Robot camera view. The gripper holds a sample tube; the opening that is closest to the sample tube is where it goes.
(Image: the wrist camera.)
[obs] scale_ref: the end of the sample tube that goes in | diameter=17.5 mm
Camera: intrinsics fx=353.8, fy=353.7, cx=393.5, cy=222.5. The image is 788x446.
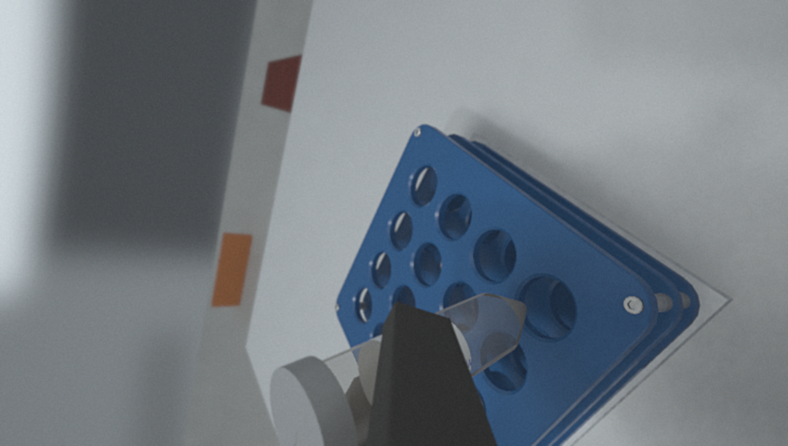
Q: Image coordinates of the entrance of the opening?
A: (543, 307)
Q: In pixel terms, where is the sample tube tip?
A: (520, 308)
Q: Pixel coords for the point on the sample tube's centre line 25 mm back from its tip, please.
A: (472, 333)
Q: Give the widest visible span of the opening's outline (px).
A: 65
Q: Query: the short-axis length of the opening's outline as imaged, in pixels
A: 55
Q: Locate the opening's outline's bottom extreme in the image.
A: (548, 339)
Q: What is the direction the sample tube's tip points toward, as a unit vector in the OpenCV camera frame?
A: [0.75, -0.11, 0.66]
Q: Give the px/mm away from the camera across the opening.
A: 3.0
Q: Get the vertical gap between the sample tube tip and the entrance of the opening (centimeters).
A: 0.2
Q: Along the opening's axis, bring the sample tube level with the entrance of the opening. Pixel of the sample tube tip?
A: (523, 308)
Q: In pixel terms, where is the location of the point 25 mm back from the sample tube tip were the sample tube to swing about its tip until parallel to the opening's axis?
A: (465, 312)
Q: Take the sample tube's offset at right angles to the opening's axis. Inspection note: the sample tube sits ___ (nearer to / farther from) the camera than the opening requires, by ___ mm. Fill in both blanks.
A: Farther from, 7 mm
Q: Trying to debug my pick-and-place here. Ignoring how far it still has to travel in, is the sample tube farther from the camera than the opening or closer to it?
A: Farther
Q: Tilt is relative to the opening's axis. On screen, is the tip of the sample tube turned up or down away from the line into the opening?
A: up
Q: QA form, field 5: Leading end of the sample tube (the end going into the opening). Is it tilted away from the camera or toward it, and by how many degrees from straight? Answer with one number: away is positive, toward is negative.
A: 2°
